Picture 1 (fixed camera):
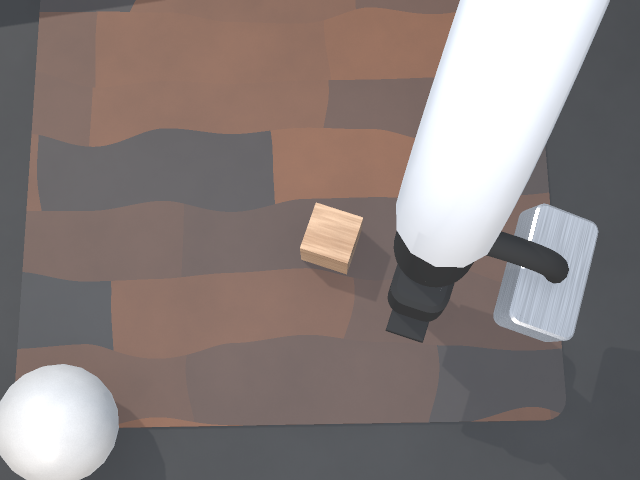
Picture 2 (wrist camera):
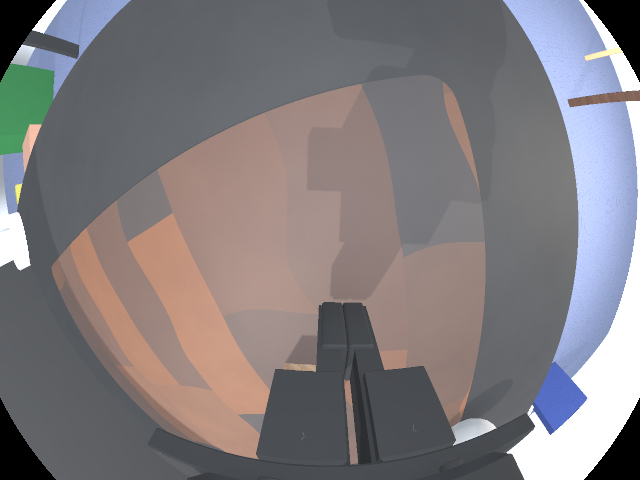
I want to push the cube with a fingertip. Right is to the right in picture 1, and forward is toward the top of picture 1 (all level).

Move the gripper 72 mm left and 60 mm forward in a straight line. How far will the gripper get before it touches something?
About 40 mm
